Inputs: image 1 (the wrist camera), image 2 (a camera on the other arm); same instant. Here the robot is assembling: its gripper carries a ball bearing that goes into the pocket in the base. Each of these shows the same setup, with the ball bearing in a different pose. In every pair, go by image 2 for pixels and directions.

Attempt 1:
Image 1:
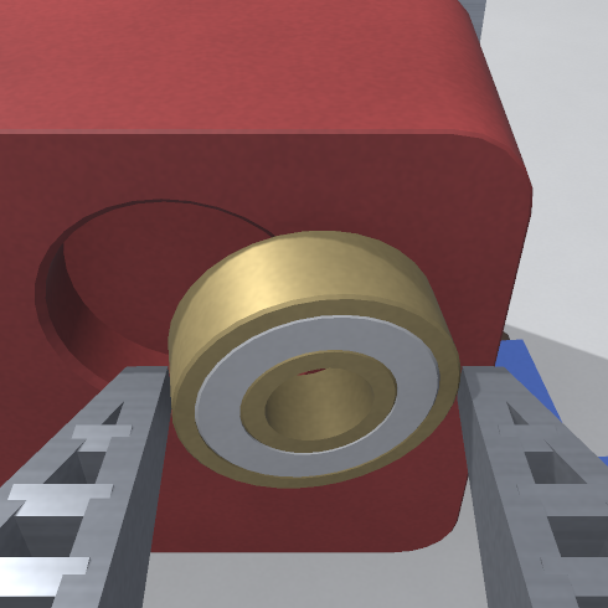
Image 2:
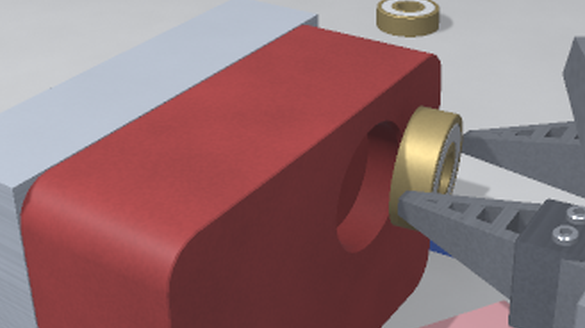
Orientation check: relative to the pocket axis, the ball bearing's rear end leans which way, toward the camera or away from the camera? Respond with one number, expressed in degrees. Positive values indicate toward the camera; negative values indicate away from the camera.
-9
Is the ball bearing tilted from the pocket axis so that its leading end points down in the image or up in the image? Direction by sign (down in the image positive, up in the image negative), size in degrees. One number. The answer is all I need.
3
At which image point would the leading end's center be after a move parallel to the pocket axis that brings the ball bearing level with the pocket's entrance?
x=399, y=163
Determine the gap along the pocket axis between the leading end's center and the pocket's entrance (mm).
3 mm

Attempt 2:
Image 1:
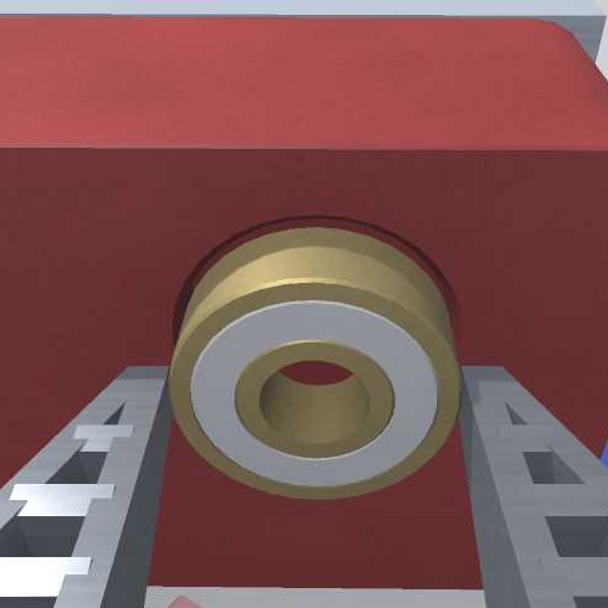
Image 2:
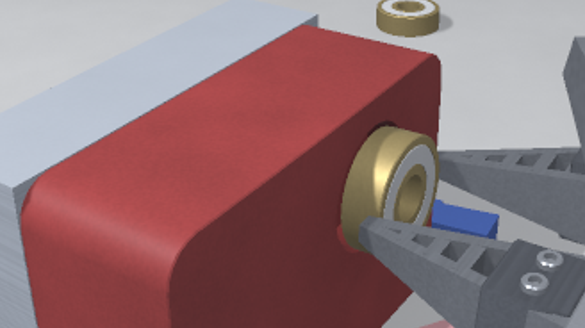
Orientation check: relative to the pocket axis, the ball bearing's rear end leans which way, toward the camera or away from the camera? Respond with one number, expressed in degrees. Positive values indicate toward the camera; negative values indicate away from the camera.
2
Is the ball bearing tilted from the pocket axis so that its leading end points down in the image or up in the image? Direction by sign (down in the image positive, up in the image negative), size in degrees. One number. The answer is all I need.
1
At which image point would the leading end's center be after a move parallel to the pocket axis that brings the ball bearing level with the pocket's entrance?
x=372, y=187
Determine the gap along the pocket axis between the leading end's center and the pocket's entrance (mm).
1 mm

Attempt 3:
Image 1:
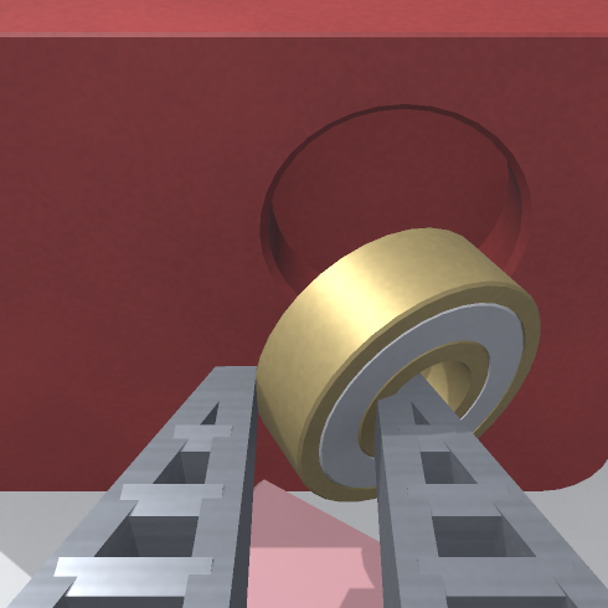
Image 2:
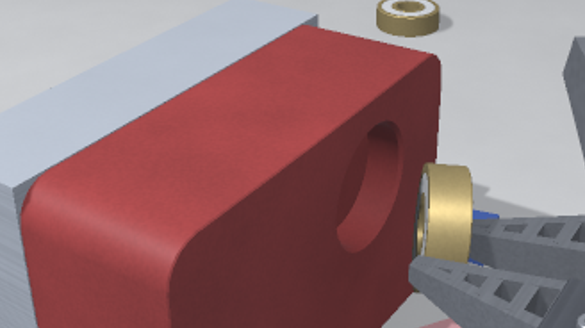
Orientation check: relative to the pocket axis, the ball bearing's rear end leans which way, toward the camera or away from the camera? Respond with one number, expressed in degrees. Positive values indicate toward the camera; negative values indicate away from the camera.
-27
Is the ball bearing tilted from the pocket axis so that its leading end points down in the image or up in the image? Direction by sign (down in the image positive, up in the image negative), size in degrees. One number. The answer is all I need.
13
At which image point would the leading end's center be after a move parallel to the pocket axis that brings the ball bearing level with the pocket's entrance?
x=365, y=210
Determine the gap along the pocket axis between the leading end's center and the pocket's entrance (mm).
14 mm

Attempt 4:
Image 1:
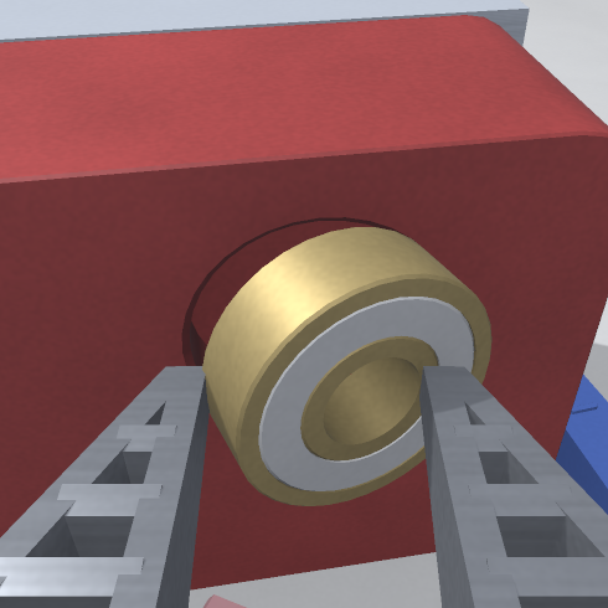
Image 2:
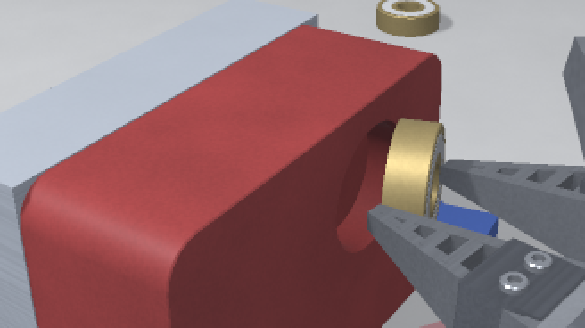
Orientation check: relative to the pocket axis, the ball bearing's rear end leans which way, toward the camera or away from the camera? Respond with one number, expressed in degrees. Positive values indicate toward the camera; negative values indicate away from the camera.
-14
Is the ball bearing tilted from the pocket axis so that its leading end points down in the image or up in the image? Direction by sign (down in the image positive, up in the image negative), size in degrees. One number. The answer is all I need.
10
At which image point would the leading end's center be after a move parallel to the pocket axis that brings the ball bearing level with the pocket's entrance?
x=372, y=176
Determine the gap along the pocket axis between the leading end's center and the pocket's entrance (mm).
5 mm

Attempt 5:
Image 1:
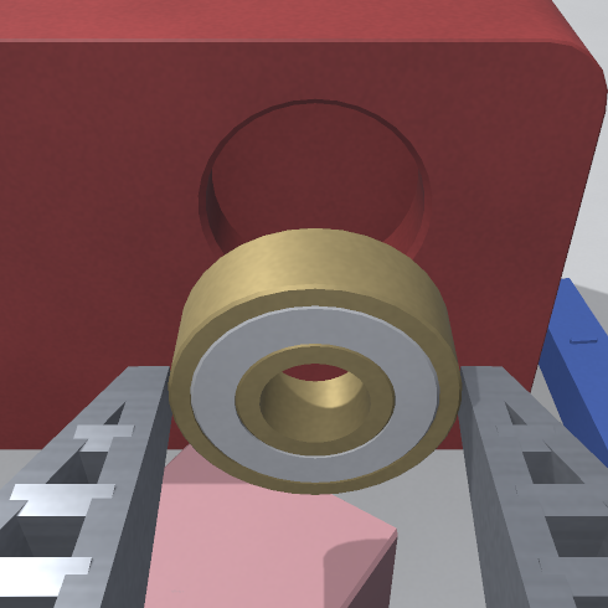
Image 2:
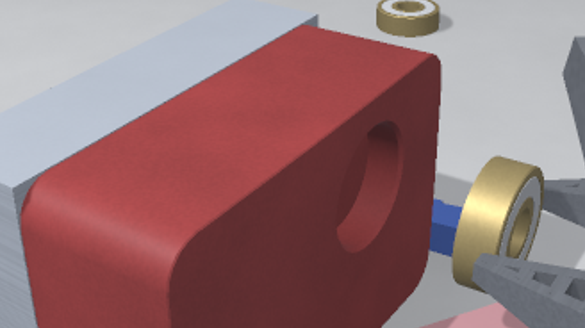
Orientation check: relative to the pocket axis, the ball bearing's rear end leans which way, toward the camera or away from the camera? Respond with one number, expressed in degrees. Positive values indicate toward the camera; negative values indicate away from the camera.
0
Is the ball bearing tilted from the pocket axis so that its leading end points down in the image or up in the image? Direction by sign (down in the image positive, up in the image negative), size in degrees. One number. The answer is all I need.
0
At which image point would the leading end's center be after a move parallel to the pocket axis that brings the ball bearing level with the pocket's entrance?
x=371, y=187
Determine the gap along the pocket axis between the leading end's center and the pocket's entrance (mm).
27 mm

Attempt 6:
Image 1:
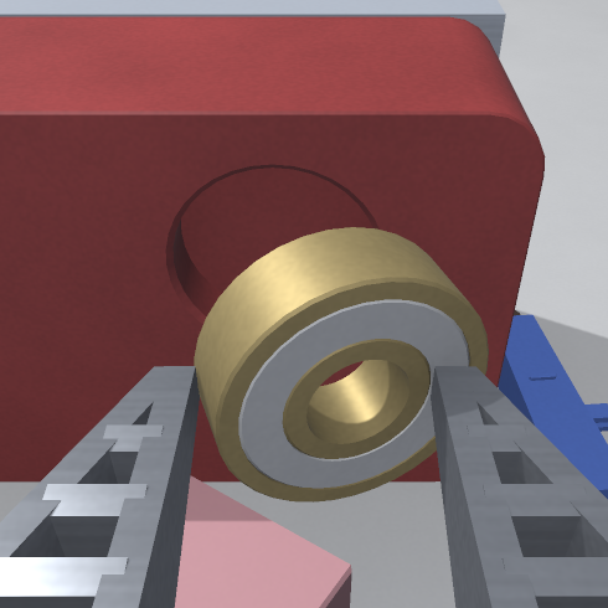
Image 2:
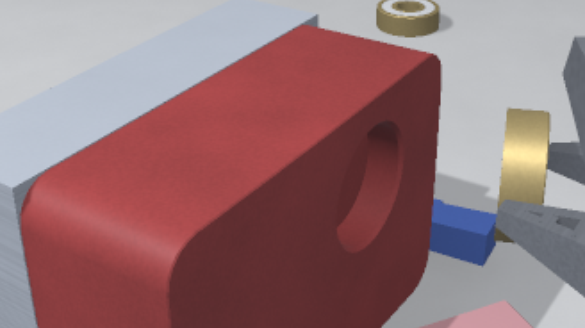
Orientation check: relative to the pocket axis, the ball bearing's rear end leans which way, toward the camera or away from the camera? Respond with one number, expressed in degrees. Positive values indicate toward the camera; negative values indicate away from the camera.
-16
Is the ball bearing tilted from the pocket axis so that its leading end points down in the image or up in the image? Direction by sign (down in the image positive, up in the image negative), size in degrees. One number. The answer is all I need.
11
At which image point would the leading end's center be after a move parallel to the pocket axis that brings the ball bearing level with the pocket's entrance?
x=387, y=142
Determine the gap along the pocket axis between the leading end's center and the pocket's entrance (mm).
28 mm
